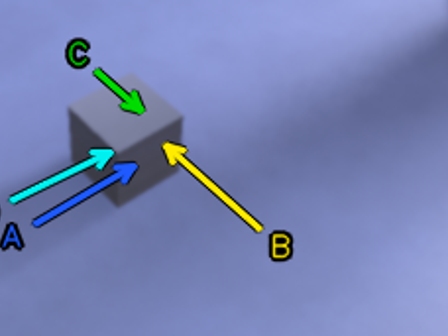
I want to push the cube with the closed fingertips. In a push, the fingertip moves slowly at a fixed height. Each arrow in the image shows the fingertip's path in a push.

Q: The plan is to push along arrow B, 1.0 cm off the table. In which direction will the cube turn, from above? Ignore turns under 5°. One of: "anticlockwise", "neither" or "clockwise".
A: anticlockwise
